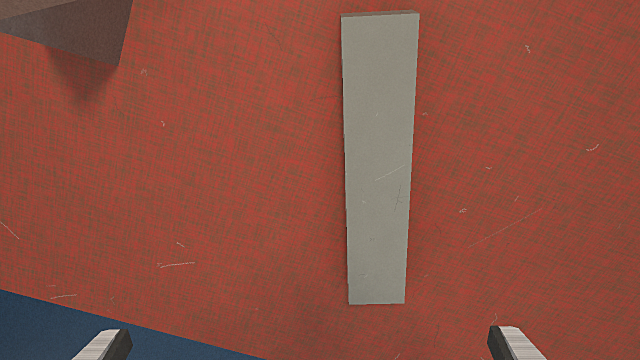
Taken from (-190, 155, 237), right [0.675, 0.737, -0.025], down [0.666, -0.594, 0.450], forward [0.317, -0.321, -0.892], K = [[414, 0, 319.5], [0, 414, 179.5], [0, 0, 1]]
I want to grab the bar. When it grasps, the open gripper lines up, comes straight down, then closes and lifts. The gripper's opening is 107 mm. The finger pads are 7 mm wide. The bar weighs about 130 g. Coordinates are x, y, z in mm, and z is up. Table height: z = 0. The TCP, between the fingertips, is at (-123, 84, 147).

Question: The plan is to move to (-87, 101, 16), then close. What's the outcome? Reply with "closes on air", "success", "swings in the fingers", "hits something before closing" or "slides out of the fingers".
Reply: success

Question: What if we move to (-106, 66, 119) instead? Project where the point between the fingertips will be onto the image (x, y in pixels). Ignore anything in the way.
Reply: (305, 324)

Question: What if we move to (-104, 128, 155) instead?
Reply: (476, 318)

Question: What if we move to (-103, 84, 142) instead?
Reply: (349, 355)

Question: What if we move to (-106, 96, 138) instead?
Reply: (370, 322)
